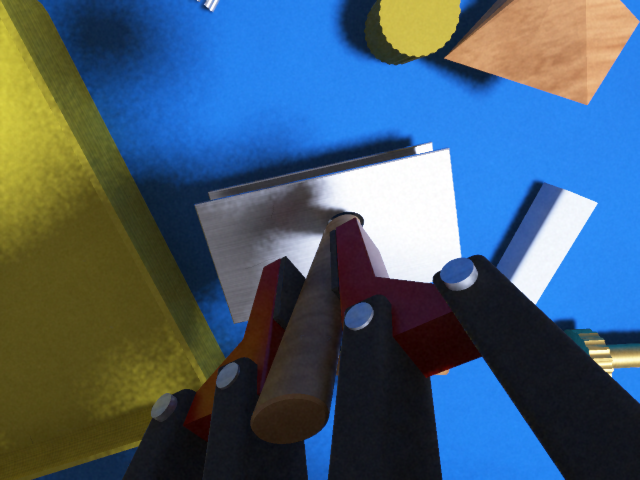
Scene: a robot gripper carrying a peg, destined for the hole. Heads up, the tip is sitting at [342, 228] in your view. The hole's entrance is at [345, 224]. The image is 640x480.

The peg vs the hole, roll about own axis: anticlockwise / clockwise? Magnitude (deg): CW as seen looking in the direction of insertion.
Anticlockwise, 20°

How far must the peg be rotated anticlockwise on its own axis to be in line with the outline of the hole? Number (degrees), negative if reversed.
-20

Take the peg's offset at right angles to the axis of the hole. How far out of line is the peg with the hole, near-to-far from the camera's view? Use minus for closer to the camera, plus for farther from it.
-1.0 mm

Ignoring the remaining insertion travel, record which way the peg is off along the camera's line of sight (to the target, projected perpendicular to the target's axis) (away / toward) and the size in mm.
Toward, 1.0 mm

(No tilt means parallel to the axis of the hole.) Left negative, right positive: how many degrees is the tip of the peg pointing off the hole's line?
10°

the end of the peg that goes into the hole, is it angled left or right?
right

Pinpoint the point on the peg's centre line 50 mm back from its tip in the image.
[316, 319]

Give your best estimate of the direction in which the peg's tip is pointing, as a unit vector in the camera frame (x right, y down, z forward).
[0.14, -0.36, 0.92]

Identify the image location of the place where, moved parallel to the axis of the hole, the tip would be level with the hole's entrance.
[340, 222]
